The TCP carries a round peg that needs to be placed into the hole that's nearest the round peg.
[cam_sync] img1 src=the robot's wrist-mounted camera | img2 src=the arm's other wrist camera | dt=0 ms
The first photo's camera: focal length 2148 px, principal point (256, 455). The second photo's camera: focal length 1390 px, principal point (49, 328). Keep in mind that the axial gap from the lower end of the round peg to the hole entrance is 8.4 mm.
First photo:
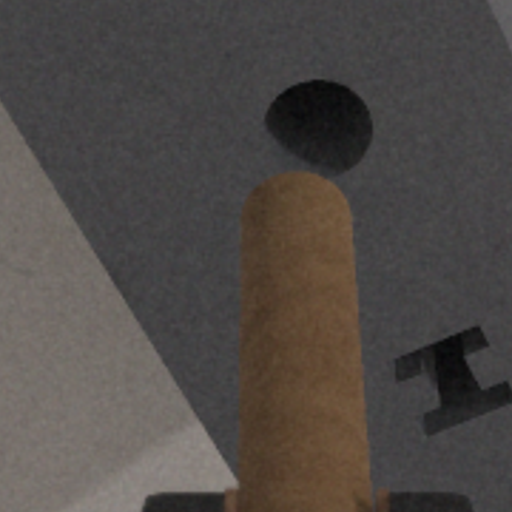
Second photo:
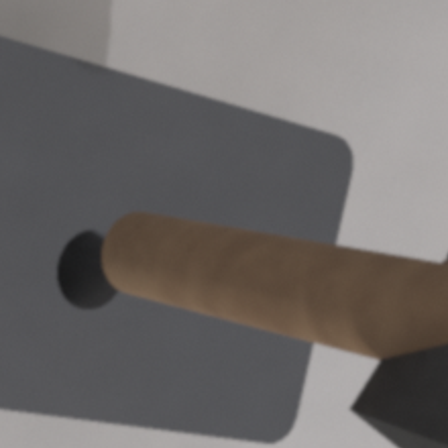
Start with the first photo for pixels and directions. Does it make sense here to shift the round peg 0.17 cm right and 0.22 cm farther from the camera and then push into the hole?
Not yet. That move goes the wrong way. Move the round peg 0.17 cm right and 0.22 cm closer to the camera. Then slide it straight in.
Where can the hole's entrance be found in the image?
(317, 130)
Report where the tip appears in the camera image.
(296, 220)
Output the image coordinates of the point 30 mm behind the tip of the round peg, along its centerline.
(304, 495)
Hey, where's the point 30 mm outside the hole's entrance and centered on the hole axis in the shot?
(330, 374)
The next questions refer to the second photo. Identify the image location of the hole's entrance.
(91, 269)
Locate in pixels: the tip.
(136, 253)
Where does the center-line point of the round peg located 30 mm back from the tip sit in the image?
(382, 306)
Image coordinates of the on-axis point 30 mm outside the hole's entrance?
(307, 323)
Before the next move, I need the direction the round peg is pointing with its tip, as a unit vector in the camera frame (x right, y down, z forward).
[-0.51, -0.17, 0.85]
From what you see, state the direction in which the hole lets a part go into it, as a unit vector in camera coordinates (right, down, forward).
[-0.51, -0.17, 0.85]
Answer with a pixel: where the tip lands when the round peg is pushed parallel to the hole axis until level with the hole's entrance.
(85, 241)
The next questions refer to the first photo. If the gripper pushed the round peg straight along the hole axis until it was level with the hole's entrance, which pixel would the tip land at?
(294, 159)
